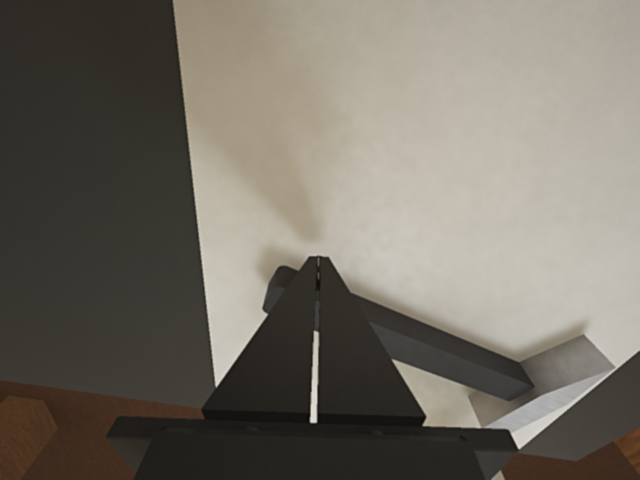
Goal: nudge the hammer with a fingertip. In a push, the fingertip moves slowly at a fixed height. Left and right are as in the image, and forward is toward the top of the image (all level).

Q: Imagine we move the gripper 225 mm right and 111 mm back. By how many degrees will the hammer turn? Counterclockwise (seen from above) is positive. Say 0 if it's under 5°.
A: -33
